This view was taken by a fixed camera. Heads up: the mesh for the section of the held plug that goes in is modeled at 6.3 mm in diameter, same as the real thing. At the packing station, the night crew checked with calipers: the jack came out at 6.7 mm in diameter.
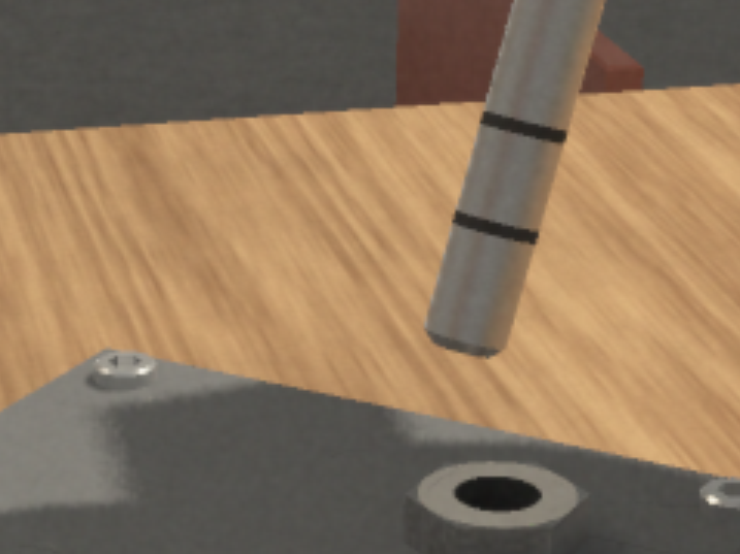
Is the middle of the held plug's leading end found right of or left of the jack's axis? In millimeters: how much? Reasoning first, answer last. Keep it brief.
Lower end at [461, 350], jack at [497, 494]
Gap along the axis ≈ 11.9 mm
Pushed straight in, it lands at [455, 494]
Its miss has a component of 41.6 px left
Scale that way ≈ 13.22 px/mm
Offset = 41.6 / 13.22 = 3.1 mm
Final answer: left, 3.1 mm
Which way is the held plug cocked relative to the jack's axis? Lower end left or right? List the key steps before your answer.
Lower end at [461, 350]
20 mm back along its center line: [535, 86]
If it were straight, that would be at [471, 89]
The difference has a component of 64.1 px right
At about 14.01 px/mm, that's 64.1 / 14.01 = 4.6 mm
Its rear end leans asin(4.6 / 20) = 13° that way, so its lower end points left
Final answer: left
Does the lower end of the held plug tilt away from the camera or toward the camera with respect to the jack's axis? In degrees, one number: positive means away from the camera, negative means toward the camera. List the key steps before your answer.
If it were straight, the held plug would be seen about 69° from end-on
It's seen about 84° from end-on
Its rear end leans 84 - 69 = 15° away from the camera, so its lower end points toward the camera
Final answer: -15
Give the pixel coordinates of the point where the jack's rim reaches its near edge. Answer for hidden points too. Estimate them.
[496, 512]
